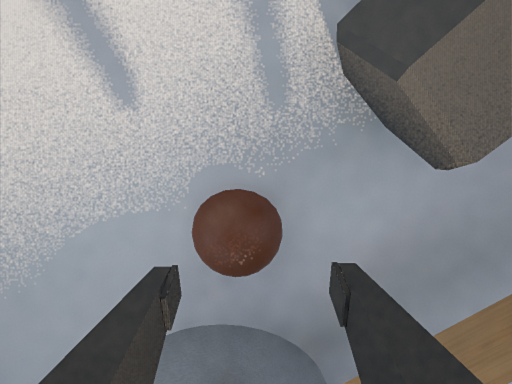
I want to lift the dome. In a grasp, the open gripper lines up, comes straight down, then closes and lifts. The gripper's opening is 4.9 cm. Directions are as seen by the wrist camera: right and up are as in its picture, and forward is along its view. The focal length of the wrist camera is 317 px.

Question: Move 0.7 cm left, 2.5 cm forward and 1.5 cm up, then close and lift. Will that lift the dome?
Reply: No.

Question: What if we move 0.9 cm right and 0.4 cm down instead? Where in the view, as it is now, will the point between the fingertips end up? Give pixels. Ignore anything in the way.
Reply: (281, 290)

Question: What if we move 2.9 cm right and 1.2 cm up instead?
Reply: (342, 240)

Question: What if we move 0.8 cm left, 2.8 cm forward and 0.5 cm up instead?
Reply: (236, 246)

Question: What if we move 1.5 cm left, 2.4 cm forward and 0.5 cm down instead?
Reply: (218, 275)
